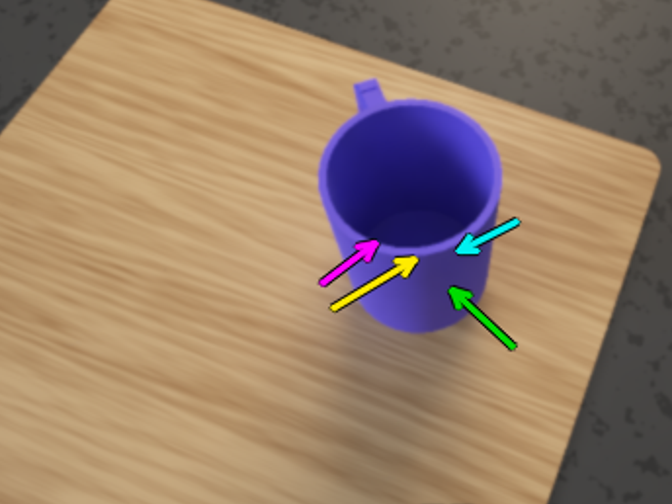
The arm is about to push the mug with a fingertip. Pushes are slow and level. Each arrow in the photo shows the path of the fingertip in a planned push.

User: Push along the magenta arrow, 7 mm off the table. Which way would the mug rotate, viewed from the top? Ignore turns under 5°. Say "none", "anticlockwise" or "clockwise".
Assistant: clockwise

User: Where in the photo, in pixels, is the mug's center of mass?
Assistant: [412, 224]

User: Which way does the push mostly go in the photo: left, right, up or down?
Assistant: right

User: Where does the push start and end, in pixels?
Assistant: From [322, 283] to [374, 243]
